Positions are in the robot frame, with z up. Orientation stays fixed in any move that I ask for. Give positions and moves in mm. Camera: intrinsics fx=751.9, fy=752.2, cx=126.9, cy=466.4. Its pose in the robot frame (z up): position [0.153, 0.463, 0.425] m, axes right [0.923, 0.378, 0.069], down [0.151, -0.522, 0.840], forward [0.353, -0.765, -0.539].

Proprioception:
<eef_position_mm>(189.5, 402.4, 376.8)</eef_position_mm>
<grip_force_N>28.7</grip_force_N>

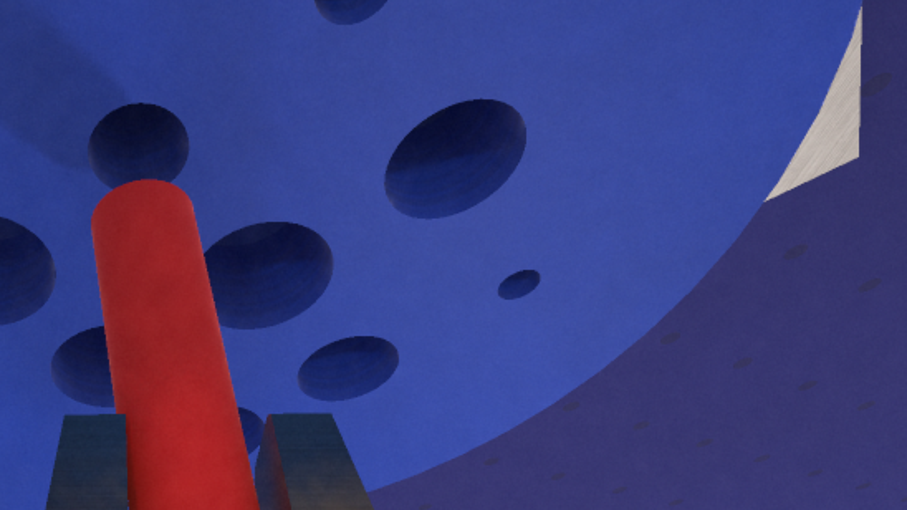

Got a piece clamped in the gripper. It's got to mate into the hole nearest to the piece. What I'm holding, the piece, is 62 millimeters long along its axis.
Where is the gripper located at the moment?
(189.5, 402.4, 376.8)
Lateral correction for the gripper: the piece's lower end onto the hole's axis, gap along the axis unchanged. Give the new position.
(188.7, 405.1, 376.8)
